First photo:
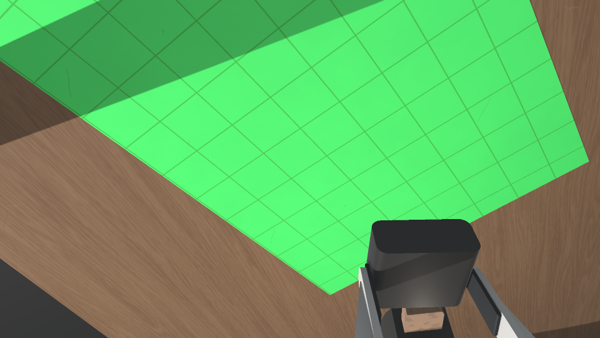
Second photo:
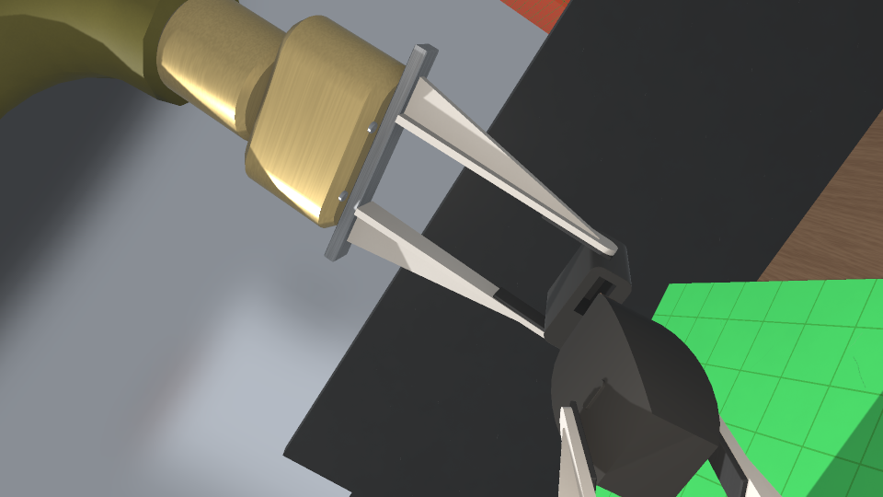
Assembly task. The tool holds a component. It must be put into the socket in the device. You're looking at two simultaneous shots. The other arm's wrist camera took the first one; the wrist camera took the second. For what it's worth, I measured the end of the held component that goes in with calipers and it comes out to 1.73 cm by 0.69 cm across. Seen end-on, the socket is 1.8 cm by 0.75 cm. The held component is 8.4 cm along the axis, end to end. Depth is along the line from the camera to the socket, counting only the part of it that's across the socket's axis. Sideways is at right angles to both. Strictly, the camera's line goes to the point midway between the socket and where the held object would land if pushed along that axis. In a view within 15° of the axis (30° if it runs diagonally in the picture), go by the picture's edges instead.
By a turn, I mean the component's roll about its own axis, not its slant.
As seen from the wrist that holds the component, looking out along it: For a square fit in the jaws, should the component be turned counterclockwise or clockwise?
counterclockwise
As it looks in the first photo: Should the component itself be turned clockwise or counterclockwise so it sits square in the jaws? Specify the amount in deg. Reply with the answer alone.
clockwise, 28 degrees
